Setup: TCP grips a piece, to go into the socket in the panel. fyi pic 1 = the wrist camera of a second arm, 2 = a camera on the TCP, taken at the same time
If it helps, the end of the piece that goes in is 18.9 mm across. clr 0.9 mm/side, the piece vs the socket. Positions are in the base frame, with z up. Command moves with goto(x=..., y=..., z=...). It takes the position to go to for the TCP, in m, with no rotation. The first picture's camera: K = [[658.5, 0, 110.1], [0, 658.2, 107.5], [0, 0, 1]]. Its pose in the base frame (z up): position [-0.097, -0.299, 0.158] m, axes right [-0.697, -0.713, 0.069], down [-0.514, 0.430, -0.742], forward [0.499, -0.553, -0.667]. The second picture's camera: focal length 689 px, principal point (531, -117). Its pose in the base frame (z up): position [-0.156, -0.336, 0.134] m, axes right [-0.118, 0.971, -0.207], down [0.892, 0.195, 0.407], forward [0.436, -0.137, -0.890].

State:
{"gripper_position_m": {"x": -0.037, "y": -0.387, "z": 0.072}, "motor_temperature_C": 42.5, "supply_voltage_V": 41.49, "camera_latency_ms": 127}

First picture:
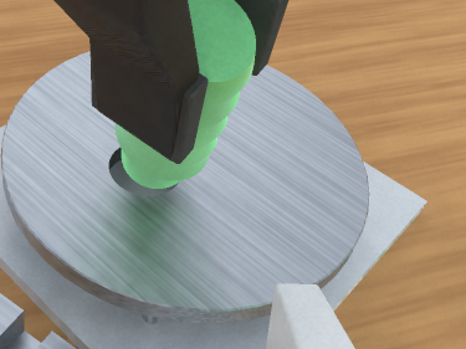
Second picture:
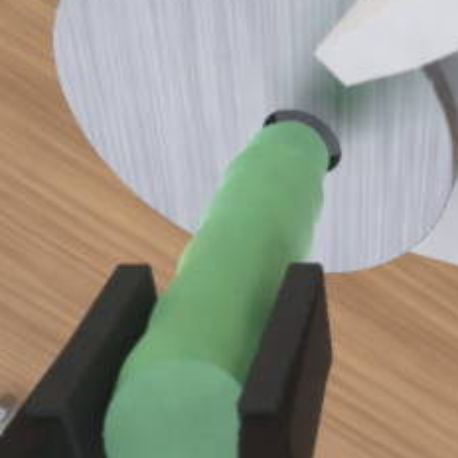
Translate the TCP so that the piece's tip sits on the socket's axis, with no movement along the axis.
goto(x=-0.034, y=-0.387, z=0.072)
